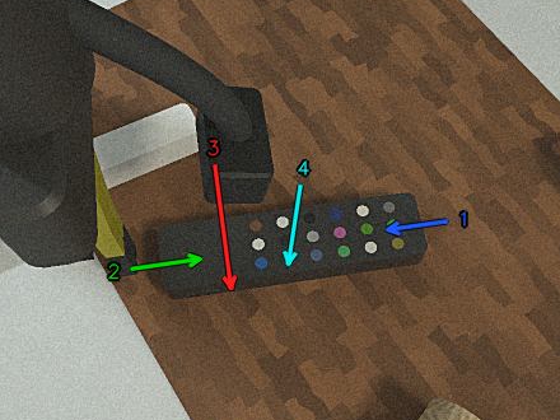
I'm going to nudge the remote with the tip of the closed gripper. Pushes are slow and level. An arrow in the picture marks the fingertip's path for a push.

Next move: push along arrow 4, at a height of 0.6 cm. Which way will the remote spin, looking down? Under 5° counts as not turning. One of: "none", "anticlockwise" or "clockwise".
none
